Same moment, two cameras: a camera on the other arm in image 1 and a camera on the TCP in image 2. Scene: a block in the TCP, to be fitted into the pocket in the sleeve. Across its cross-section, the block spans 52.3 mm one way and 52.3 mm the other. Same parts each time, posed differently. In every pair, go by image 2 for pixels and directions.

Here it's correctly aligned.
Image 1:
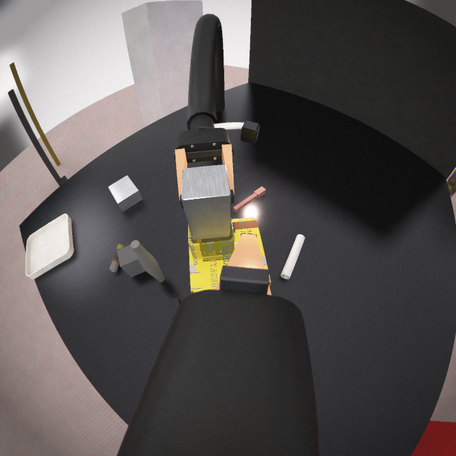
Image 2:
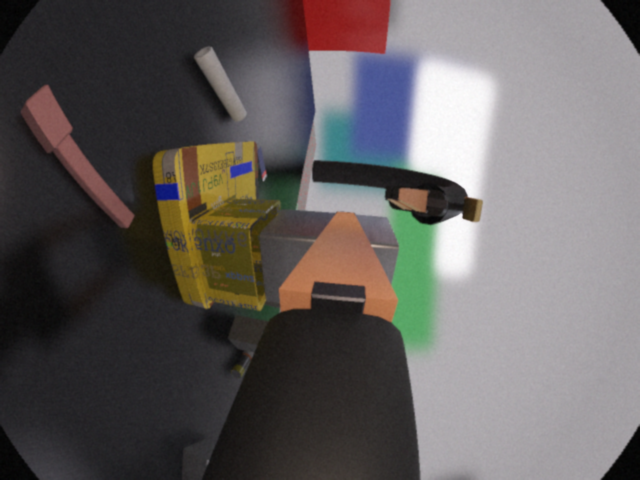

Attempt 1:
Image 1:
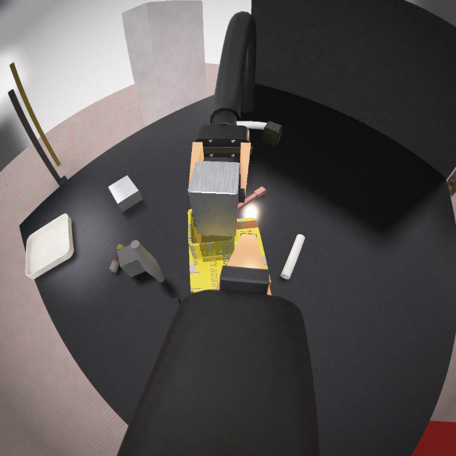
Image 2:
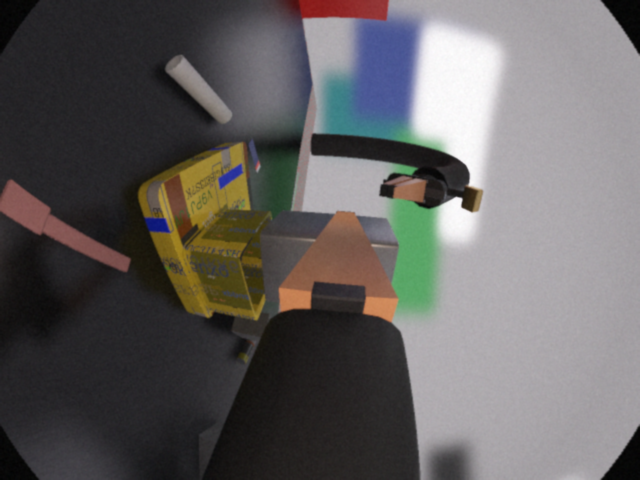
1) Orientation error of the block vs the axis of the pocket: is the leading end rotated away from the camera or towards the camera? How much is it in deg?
0 deg
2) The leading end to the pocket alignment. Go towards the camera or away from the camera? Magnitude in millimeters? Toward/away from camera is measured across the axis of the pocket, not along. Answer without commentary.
Away, 7 mm
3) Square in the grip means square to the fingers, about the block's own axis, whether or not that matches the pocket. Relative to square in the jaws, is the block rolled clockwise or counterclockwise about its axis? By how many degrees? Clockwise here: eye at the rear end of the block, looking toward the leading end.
Clockwise, 2 deg
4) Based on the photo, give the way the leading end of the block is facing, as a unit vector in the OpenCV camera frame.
[-0.99, -0.08, 0.10]
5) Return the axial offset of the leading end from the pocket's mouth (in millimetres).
10 mm

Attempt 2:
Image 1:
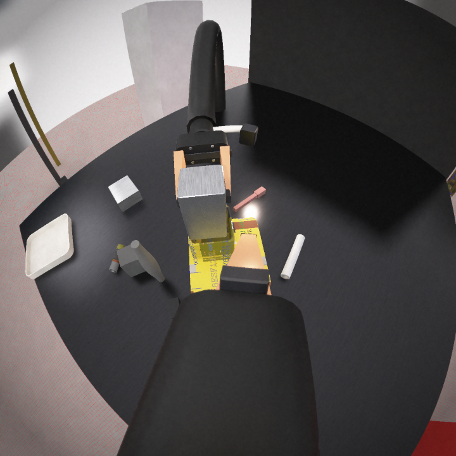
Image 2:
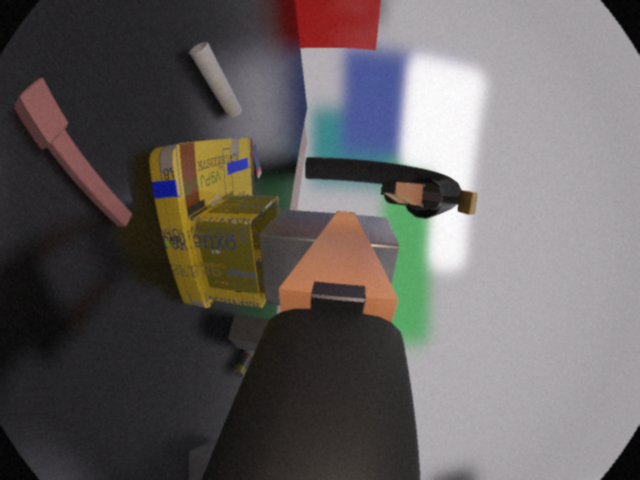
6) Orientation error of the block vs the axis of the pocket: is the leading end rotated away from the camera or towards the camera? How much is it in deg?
Away, 2 deg
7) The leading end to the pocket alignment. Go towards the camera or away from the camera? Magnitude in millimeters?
Towards, 2 mm
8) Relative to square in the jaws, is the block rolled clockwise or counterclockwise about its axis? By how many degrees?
Clockwise, 1 deg
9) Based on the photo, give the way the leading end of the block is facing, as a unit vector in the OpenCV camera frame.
[-0.99, -0.08, 0.10]
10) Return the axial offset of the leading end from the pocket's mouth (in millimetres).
3 mm

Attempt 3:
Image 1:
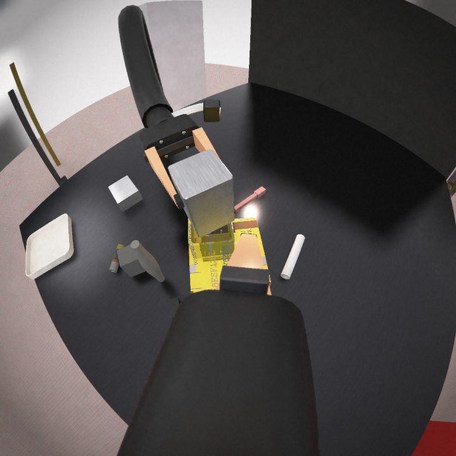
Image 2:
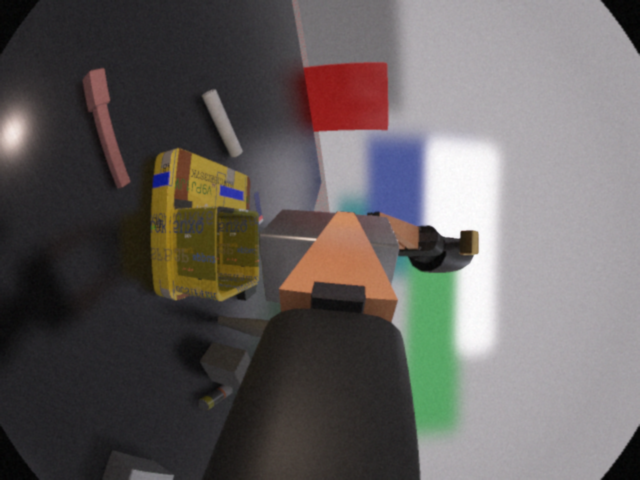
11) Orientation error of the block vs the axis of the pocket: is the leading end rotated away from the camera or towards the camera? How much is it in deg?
Towards, 6 deg
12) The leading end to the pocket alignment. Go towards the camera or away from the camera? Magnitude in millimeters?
Towards, 3 mm
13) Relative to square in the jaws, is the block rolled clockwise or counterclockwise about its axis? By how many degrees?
0 deg
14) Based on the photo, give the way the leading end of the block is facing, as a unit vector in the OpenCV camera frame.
[-0.99, -0.08, 0.10]
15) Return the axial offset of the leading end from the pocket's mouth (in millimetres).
27 mm

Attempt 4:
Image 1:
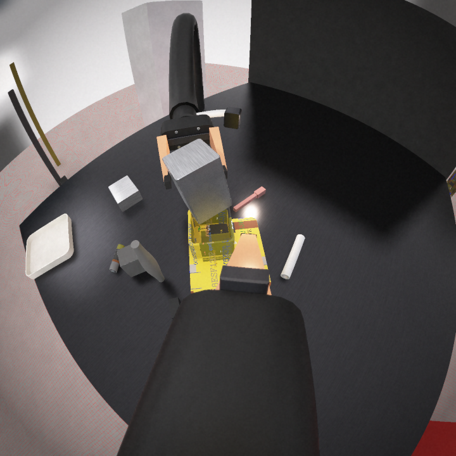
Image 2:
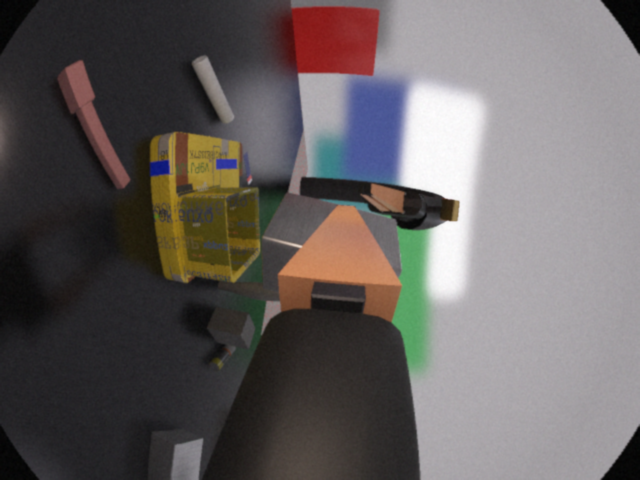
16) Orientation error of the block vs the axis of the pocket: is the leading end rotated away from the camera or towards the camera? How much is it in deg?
Towards, 4 deg
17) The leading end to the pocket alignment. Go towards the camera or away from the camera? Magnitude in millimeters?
Away, 15 mm
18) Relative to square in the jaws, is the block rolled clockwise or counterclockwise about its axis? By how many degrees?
Counterclockwise, 18 deg
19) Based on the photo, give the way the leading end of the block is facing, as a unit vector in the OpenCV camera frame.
[-0.97, -0.24, 0.01]
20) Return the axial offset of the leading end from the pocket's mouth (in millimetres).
29 mm

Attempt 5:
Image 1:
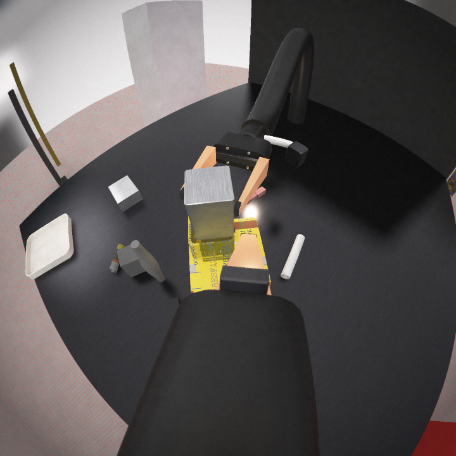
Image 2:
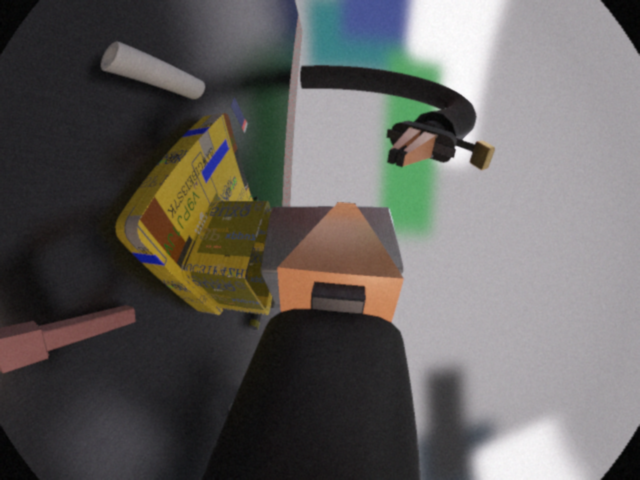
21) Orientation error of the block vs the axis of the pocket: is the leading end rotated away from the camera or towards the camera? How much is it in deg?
Towards, 3 deg
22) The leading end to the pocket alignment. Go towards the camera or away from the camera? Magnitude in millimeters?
Away, 4 mm
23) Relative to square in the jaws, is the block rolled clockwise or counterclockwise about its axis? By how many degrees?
Counterclockwise, 29 deg
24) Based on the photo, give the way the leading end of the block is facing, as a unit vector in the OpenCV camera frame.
[-1.00, 0.00, 0.00]
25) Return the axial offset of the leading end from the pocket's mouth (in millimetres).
5 mm
